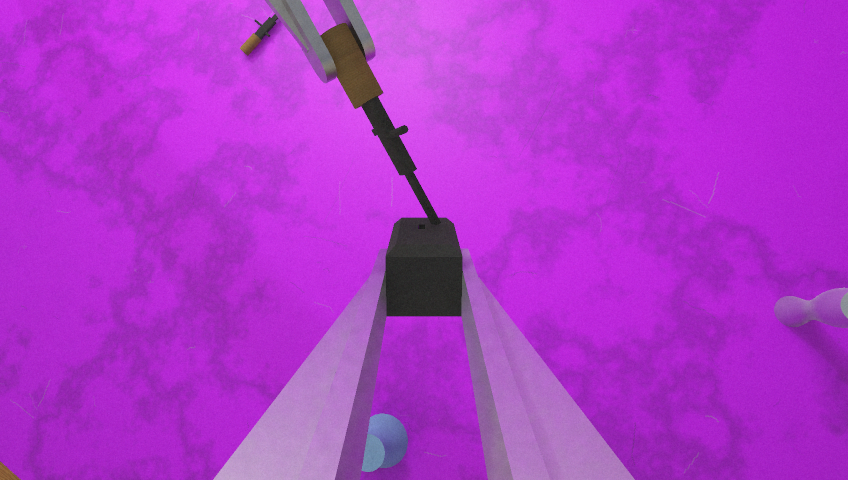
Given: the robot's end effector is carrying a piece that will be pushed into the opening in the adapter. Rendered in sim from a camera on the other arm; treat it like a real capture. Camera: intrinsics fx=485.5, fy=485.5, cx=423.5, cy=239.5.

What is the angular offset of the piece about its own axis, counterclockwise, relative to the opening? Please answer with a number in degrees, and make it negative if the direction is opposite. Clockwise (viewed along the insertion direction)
+22
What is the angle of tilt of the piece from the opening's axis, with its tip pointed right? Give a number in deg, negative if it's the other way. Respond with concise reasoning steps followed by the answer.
Tip at (436, 223)
50 mm back along its center line: (338, 44)
If it were straight, that would be at (437, 18)
The difference has a component of 99.5 px left
At about 4.2 px/mm, that's 99.5 / 4.2 = 23.7 mm
Its back end leans asin(23.7 / 50) = 28° that way, so its tip points right
=> +28
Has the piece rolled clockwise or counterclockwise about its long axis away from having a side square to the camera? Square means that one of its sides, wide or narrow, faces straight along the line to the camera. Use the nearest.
Counterclockwise
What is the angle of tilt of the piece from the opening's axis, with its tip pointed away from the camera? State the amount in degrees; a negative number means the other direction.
+2
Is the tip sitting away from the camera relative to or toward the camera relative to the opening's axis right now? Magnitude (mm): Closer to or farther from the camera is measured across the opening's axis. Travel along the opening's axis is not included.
Away, 0.5 mm
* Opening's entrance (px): (421, 226)
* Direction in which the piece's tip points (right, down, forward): [0.47, 0.84, 0.25]
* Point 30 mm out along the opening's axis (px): (421, 108)
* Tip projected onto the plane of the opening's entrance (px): (436, 226)
